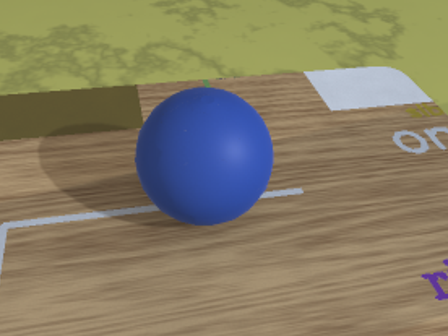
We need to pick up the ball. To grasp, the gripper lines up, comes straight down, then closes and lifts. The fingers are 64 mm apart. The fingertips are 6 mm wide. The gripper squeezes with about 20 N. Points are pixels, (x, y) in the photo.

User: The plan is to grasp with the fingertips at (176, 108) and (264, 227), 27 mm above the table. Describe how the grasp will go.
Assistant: It's held firmly, and lifts cleanly.
